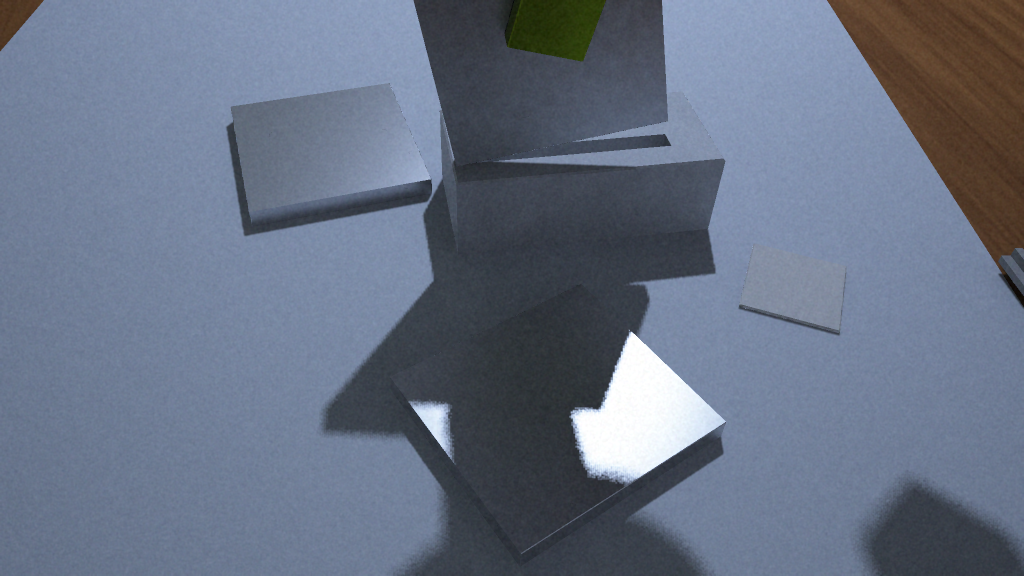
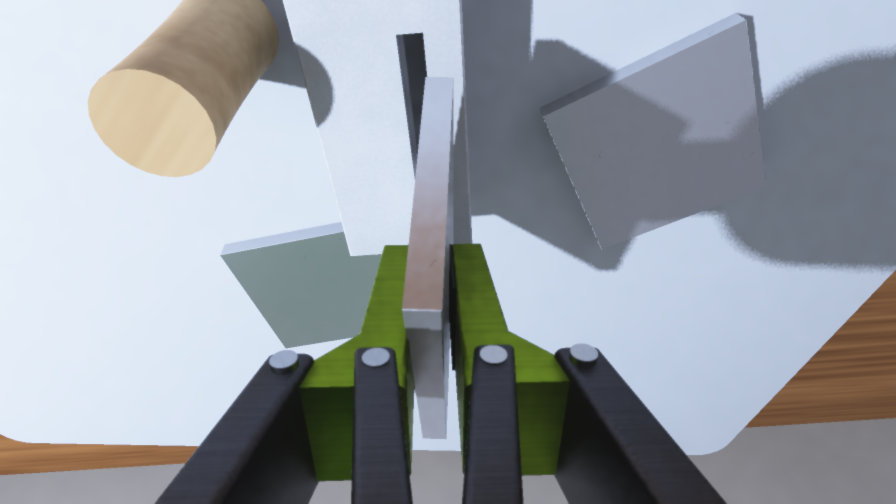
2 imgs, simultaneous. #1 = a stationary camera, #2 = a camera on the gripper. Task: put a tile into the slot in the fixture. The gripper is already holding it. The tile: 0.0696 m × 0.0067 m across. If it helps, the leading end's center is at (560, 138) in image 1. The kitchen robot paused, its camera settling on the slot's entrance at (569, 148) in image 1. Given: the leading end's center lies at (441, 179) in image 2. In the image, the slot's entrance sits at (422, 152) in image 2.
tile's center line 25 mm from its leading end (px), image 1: (549, 69)
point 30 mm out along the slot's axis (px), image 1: (576, 68)
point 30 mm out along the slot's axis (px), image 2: (422, 213)
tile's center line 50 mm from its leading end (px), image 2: (433, 328)
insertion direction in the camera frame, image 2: [-0.03, -0.68, 0.74]
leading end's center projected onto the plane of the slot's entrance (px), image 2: (441, 165)
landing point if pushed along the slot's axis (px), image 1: (558, 158)

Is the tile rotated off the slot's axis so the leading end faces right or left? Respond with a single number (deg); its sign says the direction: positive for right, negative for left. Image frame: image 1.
+12

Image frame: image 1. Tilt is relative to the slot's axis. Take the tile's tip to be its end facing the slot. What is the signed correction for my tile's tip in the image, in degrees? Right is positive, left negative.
-12°

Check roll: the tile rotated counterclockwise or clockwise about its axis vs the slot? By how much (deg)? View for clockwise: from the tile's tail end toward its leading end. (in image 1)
clockwise, 3°

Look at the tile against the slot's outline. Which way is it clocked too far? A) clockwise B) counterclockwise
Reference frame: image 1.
A

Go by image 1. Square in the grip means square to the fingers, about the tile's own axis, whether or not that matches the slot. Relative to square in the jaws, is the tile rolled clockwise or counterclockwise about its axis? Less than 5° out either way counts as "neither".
neither

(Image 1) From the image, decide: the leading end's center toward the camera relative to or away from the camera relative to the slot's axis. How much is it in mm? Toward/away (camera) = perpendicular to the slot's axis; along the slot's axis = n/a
toward, 6.4 mm

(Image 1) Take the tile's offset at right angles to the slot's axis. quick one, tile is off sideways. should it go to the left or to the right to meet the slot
to the right

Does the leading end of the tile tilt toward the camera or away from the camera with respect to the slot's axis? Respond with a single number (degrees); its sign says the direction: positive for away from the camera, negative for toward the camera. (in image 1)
-2

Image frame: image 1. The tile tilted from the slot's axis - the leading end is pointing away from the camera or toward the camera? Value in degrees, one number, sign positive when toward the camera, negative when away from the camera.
+2

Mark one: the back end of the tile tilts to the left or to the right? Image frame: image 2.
left

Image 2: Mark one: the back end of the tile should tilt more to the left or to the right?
right

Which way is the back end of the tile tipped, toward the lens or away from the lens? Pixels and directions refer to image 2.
Away from the lens

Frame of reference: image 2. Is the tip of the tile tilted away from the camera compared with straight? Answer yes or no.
no
